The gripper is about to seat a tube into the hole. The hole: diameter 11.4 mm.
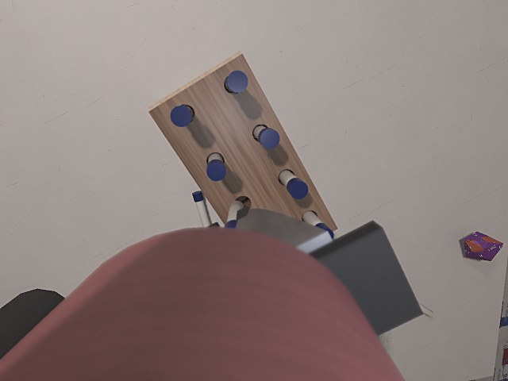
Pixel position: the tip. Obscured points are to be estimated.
(236, 207)
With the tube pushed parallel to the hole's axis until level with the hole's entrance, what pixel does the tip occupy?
(236, 203)
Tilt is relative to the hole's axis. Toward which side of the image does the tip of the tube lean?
Right
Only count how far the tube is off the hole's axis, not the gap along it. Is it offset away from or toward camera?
Toward
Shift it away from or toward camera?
Away
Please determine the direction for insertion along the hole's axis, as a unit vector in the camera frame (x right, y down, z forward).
[-0.13, -0.26, 0.96]
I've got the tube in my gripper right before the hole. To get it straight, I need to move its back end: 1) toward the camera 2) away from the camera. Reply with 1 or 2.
2
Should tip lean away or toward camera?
toward
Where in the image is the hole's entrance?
(242, 204)
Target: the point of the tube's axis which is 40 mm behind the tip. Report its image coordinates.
(234, 225)
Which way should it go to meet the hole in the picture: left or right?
Right
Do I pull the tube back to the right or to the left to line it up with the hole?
right
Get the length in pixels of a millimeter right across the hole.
1.5
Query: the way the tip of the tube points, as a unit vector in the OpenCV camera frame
[-0.03, -0.19, 0.98]
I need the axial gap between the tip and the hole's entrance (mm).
7.1 mm
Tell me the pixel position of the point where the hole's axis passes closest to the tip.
(243, 207)
